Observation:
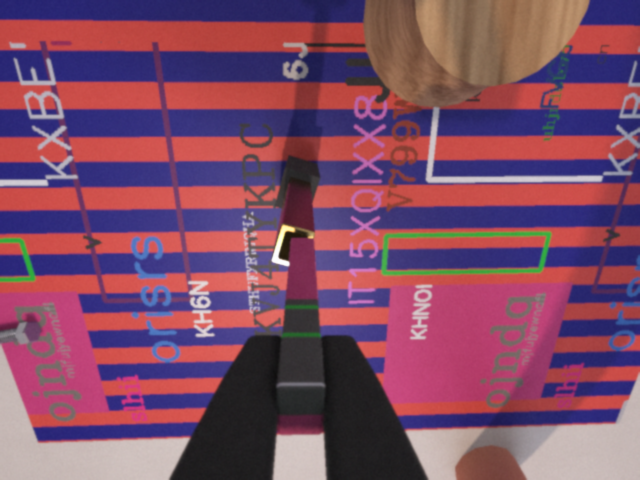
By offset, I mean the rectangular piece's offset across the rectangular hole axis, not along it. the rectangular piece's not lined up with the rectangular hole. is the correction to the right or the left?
to the left
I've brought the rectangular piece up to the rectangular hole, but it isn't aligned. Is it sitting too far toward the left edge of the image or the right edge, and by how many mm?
The right edge, 3 mm
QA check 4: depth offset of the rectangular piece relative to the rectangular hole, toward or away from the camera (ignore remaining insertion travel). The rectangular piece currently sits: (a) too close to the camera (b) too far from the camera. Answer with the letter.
a
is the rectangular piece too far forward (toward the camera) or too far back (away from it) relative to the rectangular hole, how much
too far forward, 3 mm
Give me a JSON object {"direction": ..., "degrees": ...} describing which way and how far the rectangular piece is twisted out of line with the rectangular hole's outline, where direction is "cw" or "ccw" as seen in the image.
{"direction": "ccw", "degrees": 16}
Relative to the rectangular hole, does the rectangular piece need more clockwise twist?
Yes.
